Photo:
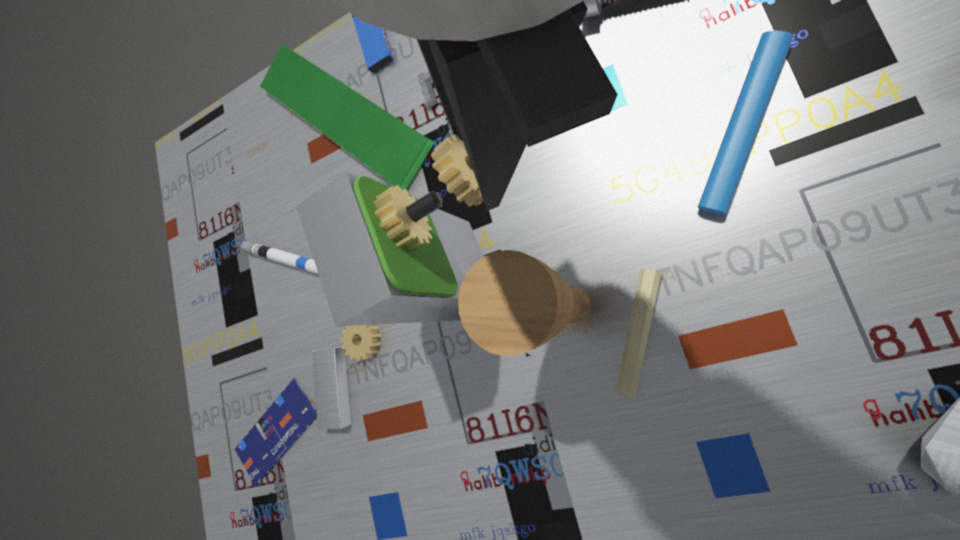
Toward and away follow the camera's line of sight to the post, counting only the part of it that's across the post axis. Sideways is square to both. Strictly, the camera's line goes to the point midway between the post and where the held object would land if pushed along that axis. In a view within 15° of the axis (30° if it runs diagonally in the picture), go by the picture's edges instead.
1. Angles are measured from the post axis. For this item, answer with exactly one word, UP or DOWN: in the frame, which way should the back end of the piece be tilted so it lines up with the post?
DOWN
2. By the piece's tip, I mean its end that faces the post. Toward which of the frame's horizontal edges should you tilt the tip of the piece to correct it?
Toward the top edge
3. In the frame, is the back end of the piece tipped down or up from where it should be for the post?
up
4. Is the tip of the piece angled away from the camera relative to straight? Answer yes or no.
yes
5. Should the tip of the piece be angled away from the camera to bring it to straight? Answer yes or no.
no
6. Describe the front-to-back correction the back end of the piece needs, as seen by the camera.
Leaning away from the camera
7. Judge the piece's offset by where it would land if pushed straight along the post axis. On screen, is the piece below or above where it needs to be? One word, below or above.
above
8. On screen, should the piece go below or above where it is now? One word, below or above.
below
